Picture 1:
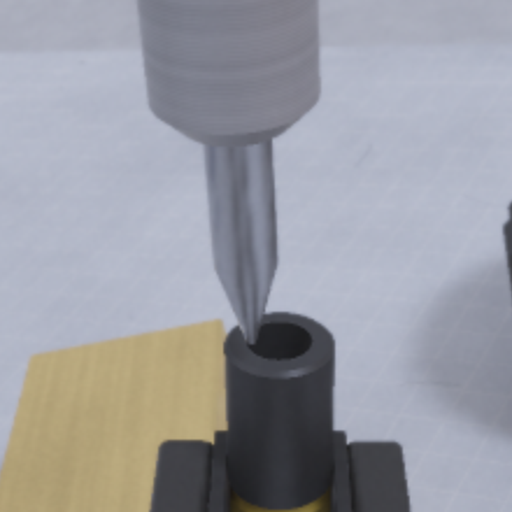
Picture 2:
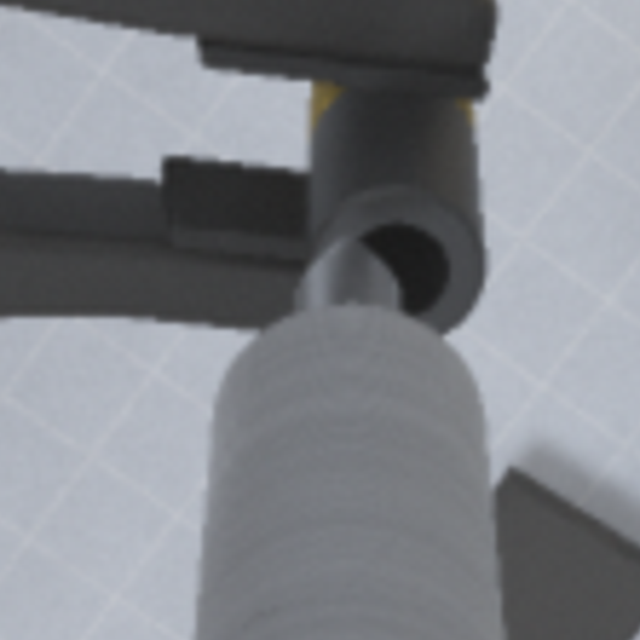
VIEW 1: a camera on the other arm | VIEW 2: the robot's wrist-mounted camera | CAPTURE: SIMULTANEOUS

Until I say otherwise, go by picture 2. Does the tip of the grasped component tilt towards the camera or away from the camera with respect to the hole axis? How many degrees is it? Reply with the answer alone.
away, 2°
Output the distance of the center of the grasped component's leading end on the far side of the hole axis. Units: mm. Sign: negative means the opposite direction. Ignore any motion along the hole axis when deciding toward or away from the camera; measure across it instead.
-2.8
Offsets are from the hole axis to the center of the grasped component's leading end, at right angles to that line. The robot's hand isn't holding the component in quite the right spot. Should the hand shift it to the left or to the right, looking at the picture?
It should shift it to the right.
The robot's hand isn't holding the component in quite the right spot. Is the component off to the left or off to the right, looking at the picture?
It's off to the left.
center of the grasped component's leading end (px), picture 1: [251, 341]
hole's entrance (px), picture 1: [279, 340]
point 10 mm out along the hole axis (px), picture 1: [279, 238]
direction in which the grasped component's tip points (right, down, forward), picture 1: [0.05, 0.79, 0.61]
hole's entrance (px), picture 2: [396, 271]
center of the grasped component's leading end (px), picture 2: [348, 239]
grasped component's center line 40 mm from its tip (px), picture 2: [348, 628]
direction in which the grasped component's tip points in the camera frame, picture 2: [0.00, -0.46, 0.89]
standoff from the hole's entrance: 2.0 mm
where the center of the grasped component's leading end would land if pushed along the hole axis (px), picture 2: [348, 223]
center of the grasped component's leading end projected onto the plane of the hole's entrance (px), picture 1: [251, 361]
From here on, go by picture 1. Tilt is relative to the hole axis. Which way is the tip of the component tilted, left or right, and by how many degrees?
Right, 2 degrees
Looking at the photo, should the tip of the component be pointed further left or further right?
It should be pointed further left.
